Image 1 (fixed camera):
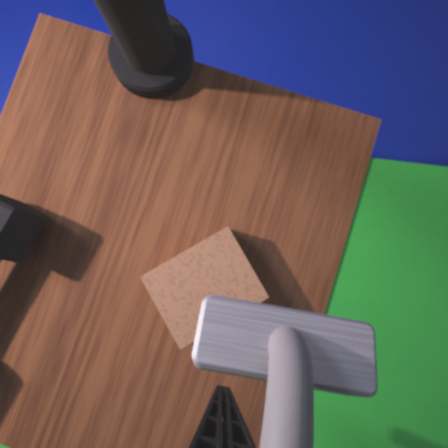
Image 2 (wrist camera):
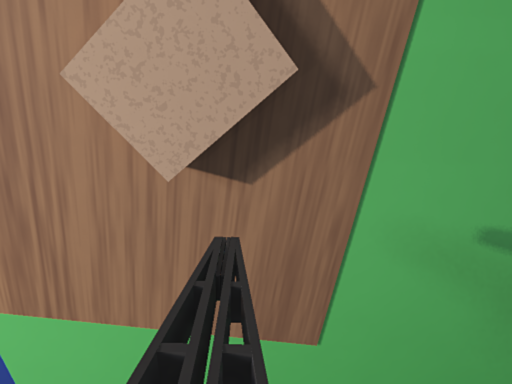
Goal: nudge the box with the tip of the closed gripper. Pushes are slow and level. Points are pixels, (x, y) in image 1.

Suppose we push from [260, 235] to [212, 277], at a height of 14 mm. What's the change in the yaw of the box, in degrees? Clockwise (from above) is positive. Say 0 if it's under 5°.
0
